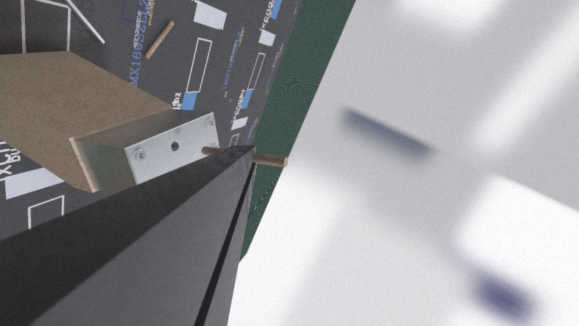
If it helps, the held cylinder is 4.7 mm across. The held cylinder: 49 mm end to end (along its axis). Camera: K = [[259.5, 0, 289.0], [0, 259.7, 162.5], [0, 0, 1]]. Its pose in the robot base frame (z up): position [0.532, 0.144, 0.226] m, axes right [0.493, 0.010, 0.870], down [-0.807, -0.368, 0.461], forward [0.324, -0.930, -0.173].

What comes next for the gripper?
It's lined up and straight, so slide it straight in.
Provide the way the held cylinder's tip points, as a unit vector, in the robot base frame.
[-0.23, -0.30, -0.93]
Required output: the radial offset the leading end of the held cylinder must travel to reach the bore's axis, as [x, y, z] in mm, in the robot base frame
[-0.1, 0.1, 0.0]
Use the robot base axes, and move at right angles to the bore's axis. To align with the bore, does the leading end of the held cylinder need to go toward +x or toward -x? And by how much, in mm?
0 mm
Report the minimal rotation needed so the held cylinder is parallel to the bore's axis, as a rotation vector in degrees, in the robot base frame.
[0, 0, 0]
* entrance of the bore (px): (175, 146)
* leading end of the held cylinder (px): (202, 150)
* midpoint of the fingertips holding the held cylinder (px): (246, 154)
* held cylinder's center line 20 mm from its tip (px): (234, 154)
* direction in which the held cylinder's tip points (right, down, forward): [-0.92, -0.13, 0.36]
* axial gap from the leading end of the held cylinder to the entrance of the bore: 19 mm
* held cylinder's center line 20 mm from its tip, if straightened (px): (234, 154)
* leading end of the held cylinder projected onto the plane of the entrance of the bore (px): (175, 146)
